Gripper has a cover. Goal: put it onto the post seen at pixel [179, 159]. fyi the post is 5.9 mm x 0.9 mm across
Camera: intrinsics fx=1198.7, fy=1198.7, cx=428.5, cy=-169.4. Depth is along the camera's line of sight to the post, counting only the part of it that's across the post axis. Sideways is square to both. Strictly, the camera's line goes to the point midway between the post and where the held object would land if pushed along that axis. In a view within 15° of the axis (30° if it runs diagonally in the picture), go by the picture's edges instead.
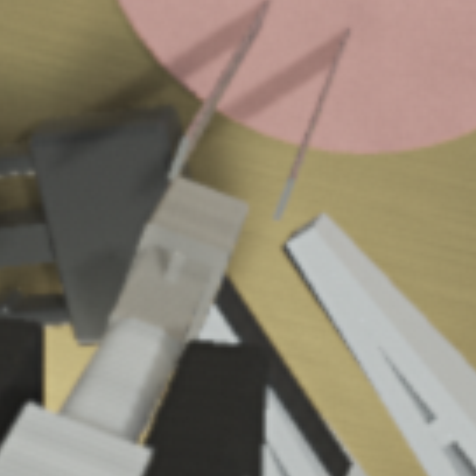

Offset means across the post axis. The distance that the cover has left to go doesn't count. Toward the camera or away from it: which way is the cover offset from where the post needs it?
Toward
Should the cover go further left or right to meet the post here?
left
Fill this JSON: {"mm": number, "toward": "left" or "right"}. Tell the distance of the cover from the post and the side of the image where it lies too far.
{"mm": 5, "toward": "right"}
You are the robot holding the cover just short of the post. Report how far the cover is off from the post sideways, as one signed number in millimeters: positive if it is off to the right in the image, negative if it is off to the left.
+5 mm
